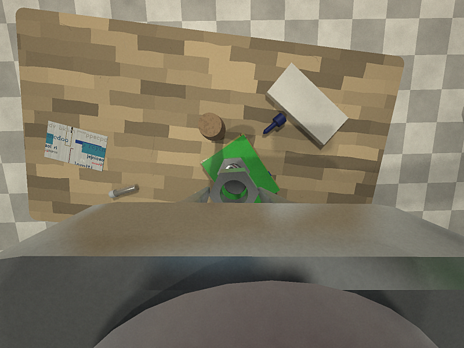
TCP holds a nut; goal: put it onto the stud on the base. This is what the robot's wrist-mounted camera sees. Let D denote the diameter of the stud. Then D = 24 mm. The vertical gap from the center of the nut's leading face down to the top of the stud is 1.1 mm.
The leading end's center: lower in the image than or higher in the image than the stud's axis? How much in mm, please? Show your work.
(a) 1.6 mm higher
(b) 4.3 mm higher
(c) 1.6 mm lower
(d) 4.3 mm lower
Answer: Leading end at [234, 187], stud at [235, 183]
Gap along the axis ≈ 1.1 mm
Pushed straight on, it lands at [234, 187]
Its miss has a component of 4.3 px toward the bottom of the picture
Scale that way ≈ 0.99 px/mm
Offset = 4.3 / 0.99 = 4.3 mm
Answer: d

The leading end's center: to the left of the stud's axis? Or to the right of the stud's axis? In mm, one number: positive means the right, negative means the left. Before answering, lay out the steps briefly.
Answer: Leading end at [234, 187], stud at [235, 183]
Gap along the axis ≈ 1.1 mm
Pushed straight on, it lands at [234, 187]
Its miss has a component of 1.3 px to the left
Scale that way ≈ 1.02 px/mm
Offset = 1.3 / 1.02 = 1.3 mm
Answer: -1.3
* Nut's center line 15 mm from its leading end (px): [234, 192]
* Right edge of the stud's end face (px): [246, 183]
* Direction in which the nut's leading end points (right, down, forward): [0.02, -0.19, 0.98]
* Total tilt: 3°
